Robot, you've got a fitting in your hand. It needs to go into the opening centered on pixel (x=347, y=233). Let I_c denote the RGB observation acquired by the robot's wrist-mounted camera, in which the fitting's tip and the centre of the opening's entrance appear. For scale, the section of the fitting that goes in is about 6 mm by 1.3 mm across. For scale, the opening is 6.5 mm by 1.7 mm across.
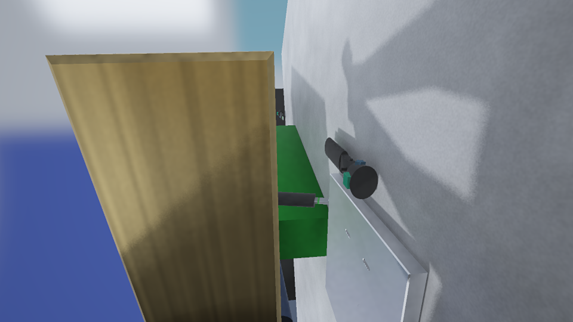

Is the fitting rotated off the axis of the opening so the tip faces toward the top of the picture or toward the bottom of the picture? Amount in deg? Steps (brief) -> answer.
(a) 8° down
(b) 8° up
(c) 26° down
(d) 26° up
Tip at [328, 201]
20 mm back along its center line: [284, 198]
If it were straight, that would be at [284, 203]
The difference has a component of 6.0 px toward the top of the picture
At about 2.22 px/mm, that's 6.0 / 2.22 = 2.7 mm
Its back end leans asin(2.7 / 20) = 8° that way, so its tip points toward the bottom of the picture
Answer: a

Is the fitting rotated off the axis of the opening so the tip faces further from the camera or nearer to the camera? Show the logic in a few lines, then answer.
If it were straight, the fitting would be seen about 76° from end-on
It's seen about 91° from end-on
Its back end leans 91 - 76 = 15° further from the camera, so its tip points nearer to the camera
Answer: nearer

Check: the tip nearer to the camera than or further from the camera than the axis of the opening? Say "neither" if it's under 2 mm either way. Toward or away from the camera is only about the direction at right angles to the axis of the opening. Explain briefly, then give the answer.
Tip at [328, 201], opening at [347, 233]
Gap along the axis ≈ 11.6 mm
Pushed straight in, it lands at [353, 199]
Its miss has a component of 10.0 px nearer to the camera
Scale that way ≈ 0.7 px/mm
Offset = 10.0 / 0.7 = 14.3 mm
Answer: nearer
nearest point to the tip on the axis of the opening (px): [324, 235]
